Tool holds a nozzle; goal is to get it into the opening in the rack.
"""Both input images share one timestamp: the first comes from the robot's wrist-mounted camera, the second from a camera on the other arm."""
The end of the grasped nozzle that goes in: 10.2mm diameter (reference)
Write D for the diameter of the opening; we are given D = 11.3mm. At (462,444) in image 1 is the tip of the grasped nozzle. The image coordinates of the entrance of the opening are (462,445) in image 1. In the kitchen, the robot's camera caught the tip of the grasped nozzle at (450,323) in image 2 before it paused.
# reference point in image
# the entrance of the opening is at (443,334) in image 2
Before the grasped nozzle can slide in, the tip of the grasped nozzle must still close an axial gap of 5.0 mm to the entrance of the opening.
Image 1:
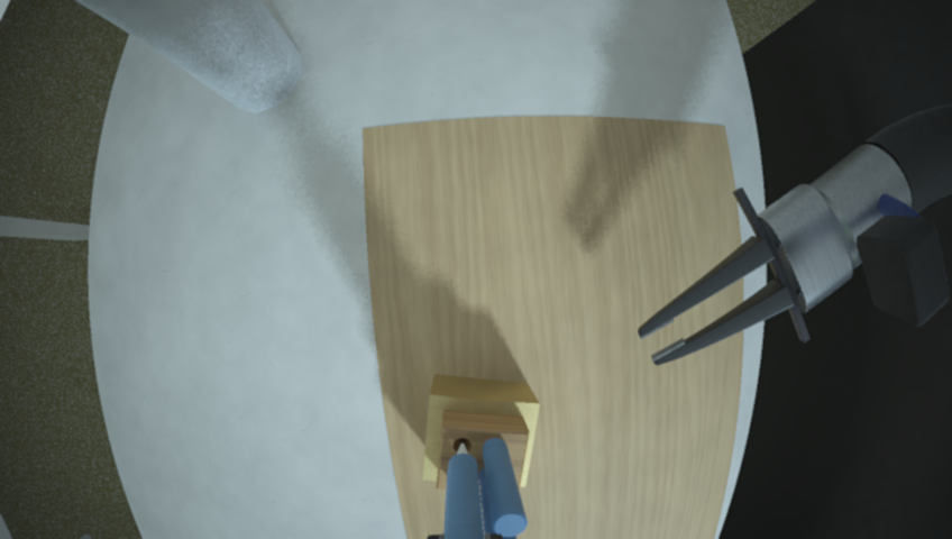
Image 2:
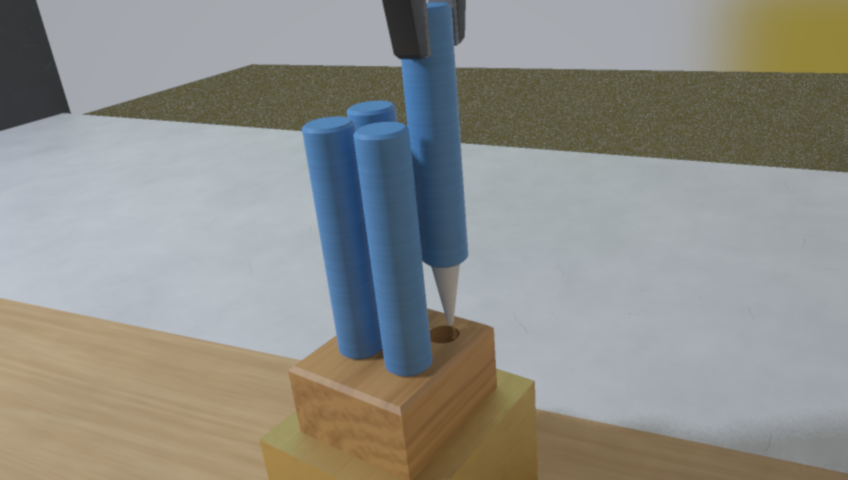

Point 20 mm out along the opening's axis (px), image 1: (462,461)
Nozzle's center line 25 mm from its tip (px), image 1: (462,465)
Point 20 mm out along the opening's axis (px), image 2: (438,282)
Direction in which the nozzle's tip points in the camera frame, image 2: [0.09, 0.91, 0.42]
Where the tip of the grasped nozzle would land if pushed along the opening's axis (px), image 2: (451,336)
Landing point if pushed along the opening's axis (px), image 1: (462,441)
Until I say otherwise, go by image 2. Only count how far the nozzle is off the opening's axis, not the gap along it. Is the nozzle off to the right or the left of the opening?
It's off to the right.
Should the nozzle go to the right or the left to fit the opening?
It should go to the left.
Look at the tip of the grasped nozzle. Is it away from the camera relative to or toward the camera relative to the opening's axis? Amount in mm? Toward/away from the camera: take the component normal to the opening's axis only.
Toward, 1.6 mm
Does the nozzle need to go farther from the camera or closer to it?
Farther from the camera, by 1.6 mm.
